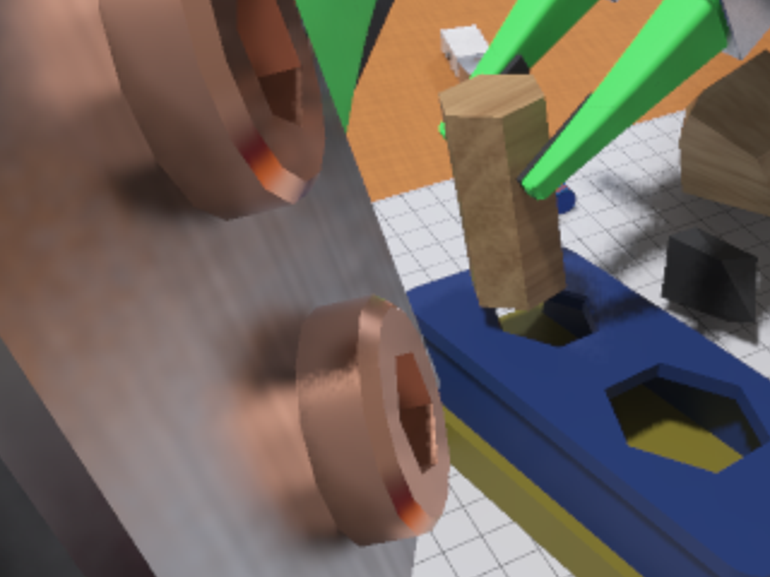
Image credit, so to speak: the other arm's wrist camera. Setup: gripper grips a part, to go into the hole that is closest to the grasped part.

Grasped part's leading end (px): (518, 283)
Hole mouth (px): (545, 313)
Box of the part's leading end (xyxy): [472, 258, 565, 310]
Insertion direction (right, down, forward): [-0.14, 0.80, 0.59]
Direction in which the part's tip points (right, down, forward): [0.11, 0.78, 0.62]
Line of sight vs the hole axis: 57°
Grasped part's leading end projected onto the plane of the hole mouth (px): (513, 316)
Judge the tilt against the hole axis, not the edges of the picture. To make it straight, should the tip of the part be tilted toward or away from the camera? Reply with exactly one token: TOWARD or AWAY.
TOWARD
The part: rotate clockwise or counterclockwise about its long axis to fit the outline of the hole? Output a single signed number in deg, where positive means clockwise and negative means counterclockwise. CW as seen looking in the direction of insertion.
0
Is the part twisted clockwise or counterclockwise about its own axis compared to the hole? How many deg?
0°
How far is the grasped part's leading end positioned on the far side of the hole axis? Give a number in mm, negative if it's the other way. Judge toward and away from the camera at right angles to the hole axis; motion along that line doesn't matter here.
-4
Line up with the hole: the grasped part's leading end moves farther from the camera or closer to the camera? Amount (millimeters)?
4 mm farther
